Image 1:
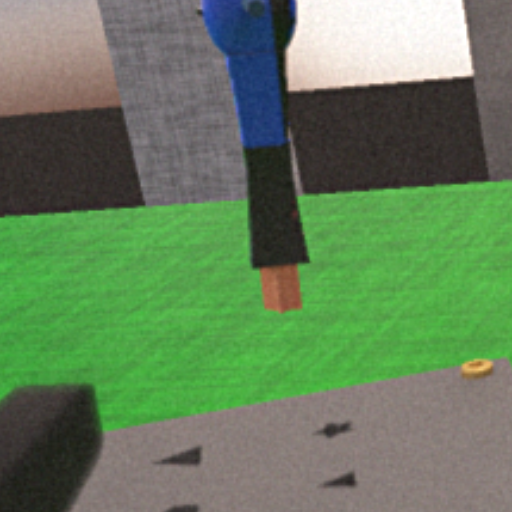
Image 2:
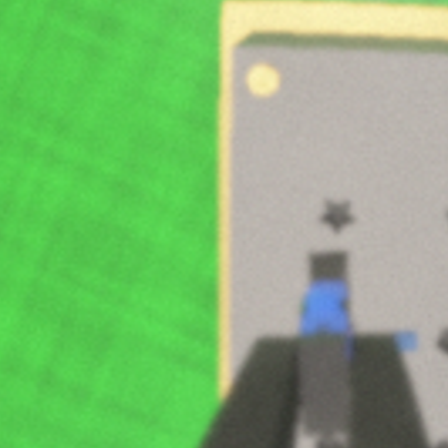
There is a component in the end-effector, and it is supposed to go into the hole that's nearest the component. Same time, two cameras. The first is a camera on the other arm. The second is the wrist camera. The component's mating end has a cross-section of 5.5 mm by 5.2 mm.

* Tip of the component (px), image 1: [284, 307]
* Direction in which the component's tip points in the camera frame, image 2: [-0.05, -0.32, 0.95]
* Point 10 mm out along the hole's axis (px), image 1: [322, 366]
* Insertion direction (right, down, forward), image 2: [-0.02, -0.41, 0.91]
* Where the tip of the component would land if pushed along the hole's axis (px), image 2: [332, 235]
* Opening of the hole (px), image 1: [335, 429]
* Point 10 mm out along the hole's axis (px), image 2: [335, 230]
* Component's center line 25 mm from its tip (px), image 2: [328, 307]
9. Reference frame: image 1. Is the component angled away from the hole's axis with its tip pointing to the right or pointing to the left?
Left
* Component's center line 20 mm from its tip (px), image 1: [268, 170]
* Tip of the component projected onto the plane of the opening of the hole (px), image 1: [311, 432]
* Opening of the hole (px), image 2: [337, 215]
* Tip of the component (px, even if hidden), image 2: [329, 268]
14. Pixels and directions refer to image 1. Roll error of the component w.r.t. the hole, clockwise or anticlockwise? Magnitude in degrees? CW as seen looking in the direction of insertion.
5° anticlockwise
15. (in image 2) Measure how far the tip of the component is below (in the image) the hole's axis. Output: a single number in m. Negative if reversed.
0.0035
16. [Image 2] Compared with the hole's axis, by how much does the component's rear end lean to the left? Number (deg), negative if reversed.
-1
